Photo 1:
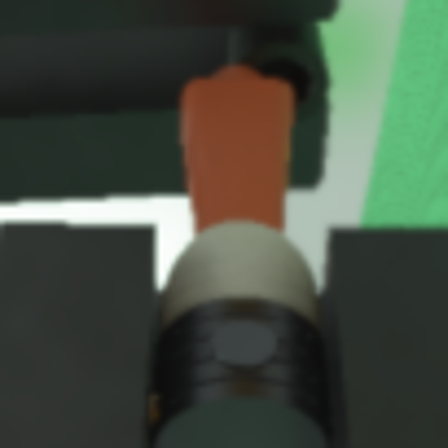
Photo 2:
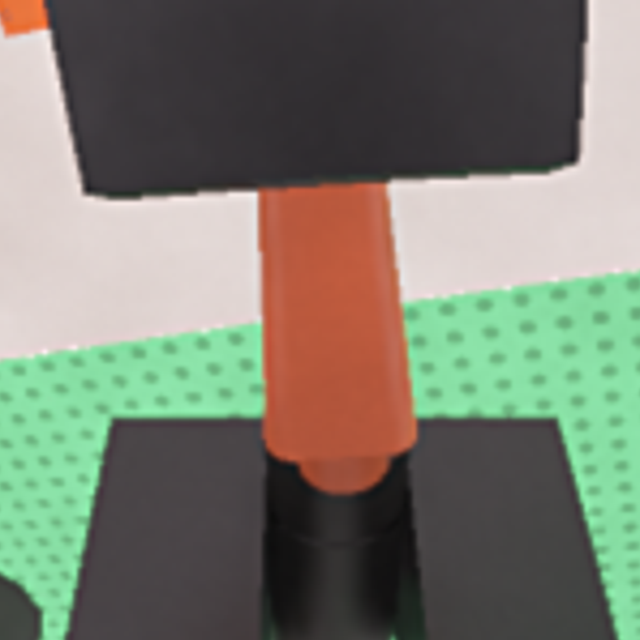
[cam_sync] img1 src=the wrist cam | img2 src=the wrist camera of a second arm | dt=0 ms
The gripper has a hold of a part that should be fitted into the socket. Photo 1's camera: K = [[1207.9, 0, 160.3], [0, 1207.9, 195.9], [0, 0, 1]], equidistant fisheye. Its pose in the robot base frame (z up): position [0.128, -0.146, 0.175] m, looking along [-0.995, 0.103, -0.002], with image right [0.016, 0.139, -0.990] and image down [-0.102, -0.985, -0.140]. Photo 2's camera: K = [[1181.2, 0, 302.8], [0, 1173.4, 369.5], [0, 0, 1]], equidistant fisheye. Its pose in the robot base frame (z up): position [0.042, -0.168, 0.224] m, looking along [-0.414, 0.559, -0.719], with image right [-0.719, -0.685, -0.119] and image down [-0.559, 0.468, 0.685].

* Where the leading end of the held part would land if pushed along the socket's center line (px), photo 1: (236, 88)
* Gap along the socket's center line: 0.4 mm
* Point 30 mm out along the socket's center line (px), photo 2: (346, 44)
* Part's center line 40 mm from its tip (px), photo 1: (240, 347)
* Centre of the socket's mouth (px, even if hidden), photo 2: (338, 423)
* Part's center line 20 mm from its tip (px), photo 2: (326, 229)
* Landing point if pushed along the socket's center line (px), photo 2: (344, 465)
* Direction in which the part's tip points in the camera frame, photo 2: [0.08, 0.75, 0.65]
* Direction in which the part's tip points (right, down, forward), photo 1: [0.04, -0.58, 0.81]
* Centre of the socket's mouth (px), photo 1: (280, 85)
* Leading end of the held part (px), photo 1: (236, 90)
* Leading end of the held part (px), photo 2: (344, 462)
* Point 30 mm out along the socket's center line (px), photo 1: (308, 281)
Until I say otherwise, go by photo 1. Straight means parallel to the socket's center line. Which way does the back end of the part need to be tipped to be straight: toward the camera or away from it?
The back end needs to be tipped away from the camera.
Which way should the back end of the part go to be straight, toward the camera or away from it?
Away from the camera, by 5°.
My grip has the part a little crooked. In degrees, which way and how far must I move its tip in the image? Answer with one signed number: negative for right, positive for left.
2°
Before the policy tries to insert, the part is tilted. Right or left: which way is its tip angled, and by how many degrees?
Right, 2 degrees
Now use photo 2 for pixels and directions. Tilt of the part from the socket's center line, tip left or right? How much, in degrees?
Right, 4°
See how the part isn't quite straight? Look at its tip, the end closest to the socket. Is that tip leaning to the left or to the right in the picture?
Right
